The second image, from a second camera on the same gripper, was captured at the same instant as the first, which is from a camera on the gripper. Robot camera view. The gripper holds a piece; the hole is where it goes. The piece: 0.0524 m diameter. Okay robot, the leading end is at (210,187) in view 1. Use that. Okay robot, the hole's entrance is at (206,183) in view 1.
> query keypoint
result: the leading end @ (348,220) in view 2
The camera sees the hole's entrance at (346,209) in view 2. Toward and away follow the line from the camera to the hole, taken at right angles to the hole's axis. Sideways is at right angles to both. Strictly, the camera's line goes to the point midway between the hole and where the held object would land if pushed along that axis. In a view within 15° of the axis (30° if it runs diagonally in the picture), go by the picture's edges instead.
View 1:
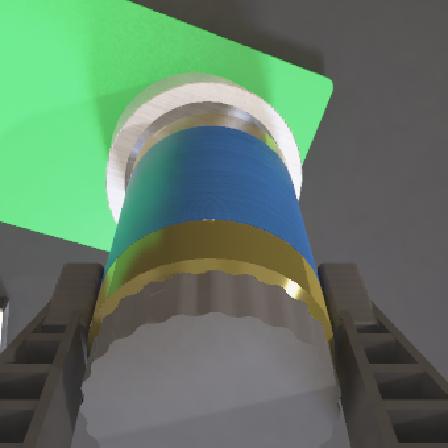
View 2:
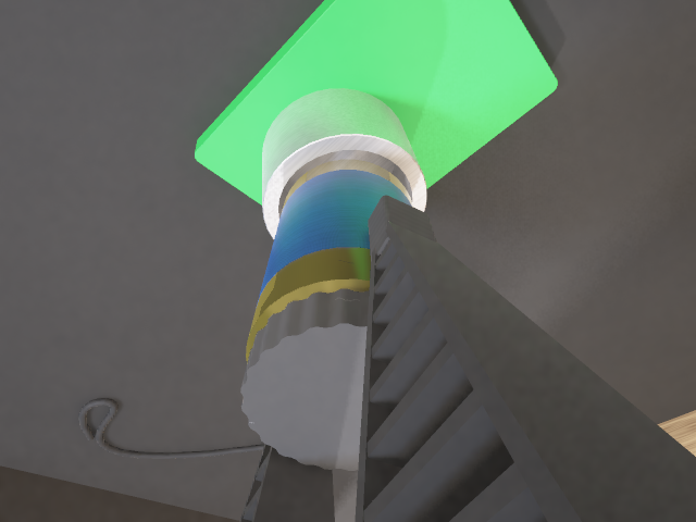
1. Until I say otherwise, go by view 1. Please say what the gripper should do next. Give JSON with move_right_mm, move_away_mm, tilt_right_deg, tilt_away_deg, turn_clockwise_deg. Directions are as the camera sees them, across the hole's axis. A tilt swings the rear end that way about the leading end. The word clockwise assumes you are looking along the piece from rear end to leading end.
{"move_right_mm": -0.9, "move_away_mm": 0.0, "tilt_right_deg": 11, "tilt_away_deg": -8, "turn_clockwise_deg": 0}
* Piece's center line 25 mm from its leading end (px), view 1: (210,227)
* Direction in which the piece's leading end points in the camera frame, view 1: [0.00, -0.54, 0.84]
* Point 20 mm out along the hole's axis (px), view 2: (353,241)
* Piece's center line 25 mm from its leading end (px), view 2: (348,253)
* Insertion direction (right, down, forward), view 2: [-0.13, -0.69, 0.71]
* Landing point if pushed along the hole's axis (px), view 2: (346,211)
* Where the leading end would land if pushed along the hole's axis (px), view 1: (208,182)

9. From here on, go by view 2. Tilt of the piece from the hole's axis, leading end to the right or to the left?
Right

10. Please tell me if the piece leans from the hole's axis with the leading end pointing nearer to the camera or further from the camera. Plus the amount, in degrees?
Further, 13°

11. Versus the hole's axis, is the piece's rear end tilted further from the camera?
No
